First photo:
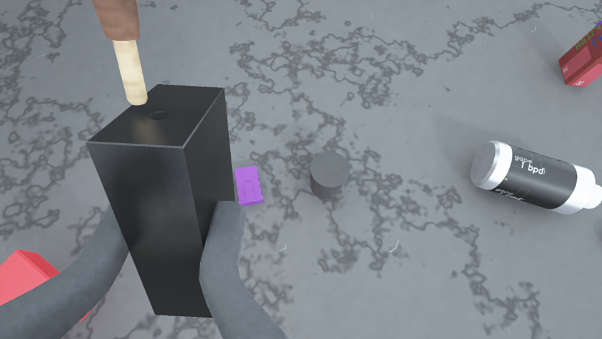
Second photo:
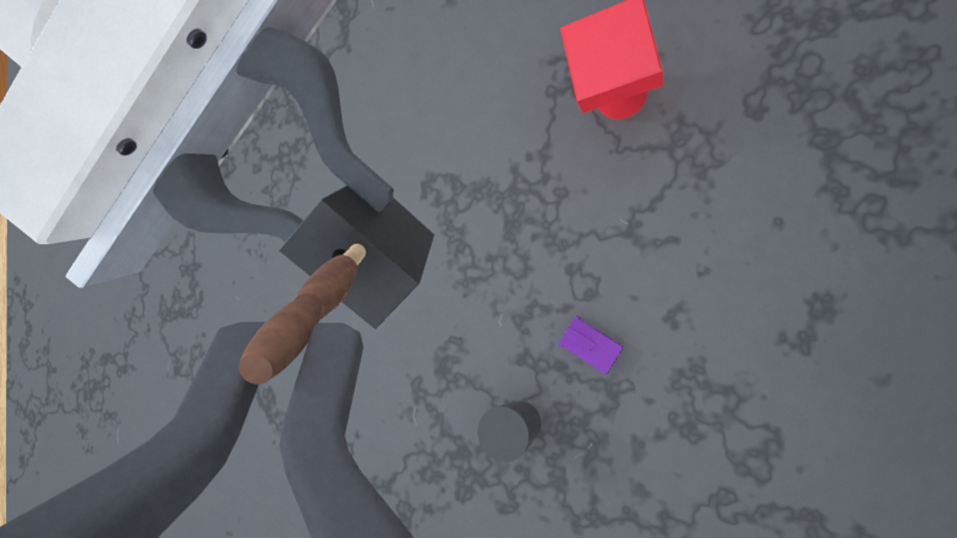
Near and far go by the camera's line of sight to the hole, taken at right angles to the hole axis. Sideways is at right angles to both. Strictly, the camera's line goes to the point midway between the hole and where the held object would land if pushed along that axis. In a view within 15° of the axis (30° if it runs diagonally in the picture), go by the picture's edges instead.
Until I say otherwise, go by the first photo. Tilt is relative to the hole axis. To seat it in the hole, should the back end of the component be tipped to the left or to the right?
left
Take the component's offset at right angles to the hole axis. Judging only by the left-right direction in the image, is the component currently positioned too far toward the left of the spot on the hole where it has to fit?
Yes
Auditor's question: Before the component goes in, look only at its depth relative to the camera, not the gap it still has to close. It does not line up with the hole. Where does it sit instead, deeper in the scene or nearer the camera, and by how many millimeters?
Deeper in the scene, 4.3 mm
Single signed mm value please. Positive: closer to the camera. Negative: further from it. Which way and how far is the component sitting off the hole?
-4.3
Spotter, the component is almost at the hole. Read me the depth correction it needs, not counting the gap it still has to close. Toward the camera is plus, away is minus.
+4.3 mm
